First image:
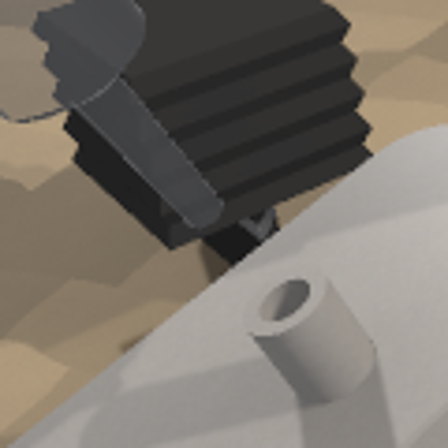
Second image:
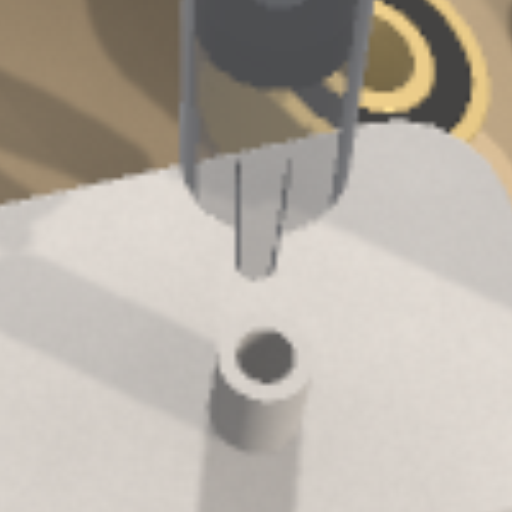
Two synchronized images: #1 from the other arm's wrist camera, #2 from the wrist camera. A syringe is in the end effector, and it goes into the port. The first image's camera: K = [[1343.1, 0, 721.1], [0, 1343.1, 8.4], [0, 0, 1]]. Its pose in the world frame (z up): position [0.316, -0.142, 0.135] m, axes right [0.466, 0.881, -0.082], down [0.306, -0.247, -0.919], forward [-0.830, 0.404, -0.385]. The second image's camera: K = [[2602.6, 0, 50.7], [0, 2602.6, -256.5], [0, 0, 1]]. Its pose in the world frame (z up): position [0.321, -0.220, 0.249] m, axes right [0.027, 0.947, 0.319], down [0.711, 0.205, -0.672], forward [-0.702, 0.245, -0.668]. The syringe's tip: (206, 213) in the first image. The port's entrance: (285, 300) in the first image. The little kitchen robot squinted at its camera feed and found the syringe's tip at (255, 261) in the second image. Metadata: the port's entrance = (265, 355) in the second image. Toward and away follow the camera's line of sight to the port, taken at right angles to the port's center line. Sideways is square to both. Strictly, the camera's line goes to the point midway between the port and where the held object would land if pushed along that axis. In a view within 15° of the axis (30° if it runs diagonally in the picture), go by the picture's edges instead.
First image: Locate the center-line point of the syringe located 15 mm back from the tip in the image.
(112, 107)
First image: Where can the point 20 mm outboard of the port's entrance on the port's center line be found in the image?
(175, 151)
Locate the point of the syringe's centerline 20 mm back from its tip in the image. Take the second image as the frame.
(264, 160)
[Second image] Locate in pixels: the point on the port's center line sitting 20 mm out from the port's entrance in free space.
(285, 244)
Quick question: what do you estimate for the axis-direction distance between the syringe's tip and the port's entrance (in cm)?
1.08
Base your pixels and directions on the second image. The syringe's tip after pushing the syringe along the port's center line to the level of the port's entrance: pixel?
(246, 320)
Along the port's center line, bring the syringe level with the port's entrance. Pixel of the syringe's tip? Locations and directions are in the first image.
(263, 289)
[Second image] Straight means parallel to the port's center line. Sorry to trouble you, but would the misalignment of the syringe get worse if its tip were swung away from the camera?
Yes
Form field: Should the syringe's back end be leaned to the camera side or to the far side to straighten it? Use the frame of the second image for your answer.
The back end should be leaned 6° to the far side.
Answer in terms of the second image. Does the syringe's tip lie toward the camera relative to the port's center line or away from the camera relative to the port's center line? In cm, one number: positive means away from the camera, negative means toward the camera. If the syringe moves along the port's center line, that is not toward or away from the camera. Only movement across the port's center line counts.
0.31
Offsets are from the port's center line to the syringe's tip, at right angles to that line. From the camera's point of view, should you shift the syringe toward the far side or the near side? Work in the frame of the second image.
The near side
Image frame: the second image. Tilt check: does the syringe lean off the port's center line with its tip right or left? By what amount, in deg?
2 degrees right
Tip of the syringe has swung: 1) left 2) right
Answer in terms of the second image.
2
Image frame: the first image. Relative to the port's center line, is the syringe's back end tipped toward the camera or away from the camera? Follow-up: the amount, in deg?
5 degrees toward
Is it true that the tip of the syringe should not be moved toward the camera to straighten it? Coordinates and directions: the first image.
No
